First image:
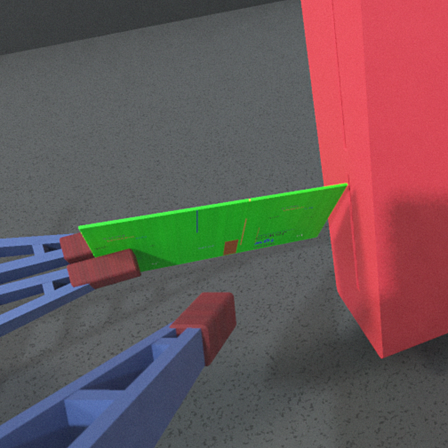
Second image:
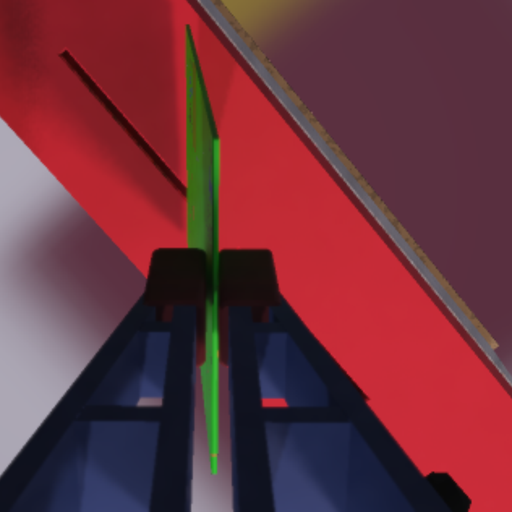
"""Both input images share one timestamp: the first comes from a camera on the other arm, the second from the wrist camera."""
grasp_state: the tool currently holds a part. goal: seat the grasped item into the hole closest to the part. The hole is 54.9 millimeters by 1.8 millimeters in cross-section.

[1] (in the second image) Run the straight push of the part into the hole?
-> Not yet. Tilt the part's rear end 4 degrees left and 5 degrees up in the image, pivoting on its tip. Turn it 39 degrees counterclockwise, as seen from its rear end. Shift the part 12.3 mm left and 1.4 mm down in the image. Then slide it straight in.
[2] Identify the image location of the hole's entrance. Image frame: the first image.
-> (353, 236)
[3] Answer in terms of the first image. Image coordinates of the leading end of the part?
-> (330, 213)
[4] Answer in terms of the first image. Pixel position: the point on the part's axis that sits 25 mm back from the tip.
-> (269, 224)
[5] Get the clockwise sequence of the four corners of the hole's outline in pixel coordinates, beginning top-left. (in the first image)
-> (346, 175), (348, 177), (358, 289), (357, 286)
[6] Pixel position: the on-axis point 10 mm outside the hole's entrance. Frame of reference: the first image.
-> (329, 243)
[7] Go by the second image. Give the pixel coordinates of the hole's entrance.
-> (138, 139)
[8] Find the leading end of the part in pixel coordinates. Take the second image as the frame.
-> (188, 138)
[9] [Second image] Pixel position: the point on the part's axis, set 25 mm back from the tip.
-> (193, 174)
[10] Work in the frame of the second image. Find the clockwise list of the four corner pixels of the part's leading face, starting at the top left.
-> (185, 30), (189, 30), (190, 236), (187, 236)
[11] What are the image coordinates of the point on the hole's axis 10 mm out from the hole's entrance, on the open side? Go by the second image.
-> (135, 148)
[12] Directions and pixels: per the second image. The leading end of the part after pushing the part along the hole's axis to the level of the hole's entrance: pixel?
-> (188, 133)
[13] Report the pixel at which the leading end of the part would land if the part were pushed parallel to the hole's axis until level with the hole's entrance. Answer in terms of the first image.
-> (341, 209)
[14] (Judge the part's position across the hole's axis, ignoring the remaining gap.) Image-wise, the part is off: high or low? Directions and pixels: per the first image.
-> High
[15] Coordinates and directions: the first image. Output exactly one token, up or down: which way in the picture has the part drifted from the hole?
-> up
